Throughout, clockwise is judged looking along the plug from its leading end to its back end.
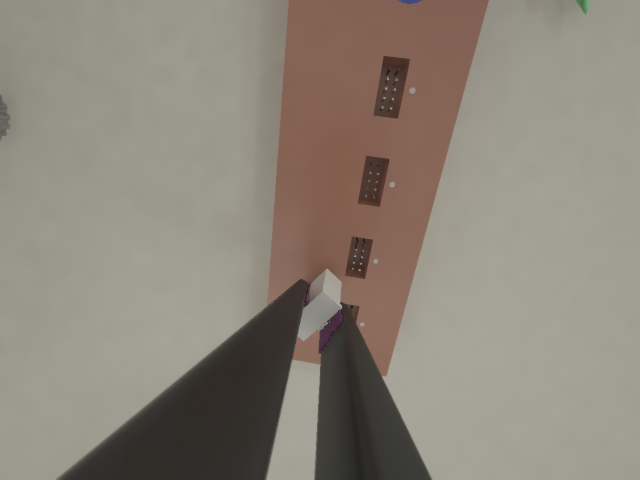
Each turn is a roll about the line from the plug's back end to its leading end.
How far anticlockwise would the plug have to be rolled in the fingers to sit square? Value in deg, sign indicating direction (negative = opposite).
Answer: -13

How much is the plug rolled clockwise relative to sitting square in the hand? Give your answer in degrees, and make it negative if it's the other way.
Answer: -13
